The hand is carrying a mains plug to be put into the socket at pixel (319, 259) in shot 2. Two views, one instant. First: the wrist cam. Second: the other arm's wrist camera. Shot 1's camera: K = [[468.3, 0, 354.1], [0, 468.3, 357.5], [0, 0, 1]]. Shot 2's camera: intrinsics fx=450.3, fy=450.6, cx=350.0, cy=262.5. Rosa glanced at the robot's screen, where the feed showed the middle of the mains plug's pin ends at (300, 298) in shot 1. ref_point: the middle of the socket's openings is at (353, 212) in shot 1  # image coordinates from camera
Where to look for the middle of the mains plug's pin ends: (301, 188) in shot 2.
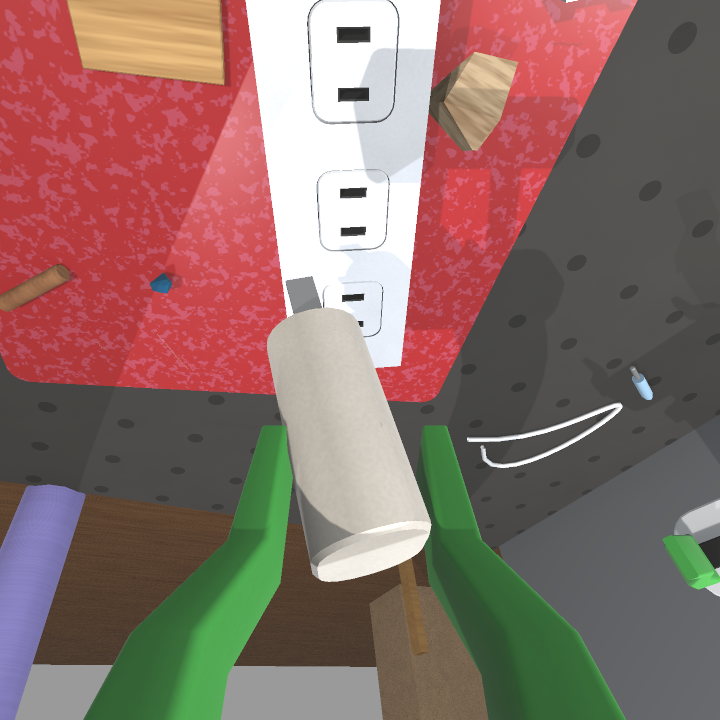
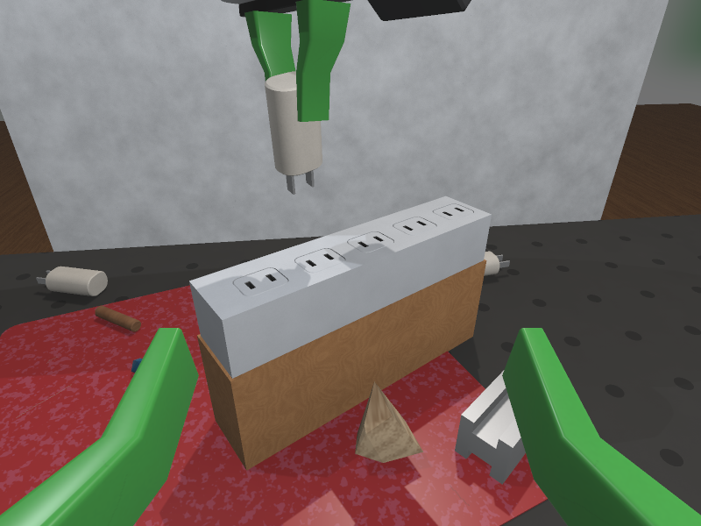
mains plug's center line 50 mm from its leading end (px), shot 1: (354, 492)
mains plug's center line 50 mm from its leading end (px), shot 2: (293, 103)
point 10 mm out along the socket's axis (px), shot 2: (319, 245)
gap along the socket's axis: 39.6 mm
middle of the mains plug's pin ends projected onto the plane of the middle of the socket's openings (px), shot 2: (304, 249)
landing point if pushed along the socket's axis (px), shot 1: (297, 216)

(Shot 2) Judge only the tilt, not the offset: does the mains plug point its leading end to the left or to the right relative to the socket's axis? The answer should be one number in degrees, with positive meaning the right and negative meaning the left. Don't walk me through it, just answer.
1

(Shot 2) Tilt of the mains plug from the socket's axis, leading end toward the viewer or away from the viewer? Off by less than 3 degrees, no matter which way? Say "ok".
away

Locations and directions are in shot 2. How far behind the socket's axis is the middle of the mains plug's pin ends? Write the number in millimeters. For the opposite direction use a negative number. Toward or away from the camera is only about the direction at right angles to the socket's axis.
14.2

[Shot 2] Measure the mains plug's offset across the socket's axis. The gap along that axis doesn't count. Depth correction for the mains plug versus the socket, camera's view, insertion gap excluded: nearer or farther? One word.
nearer
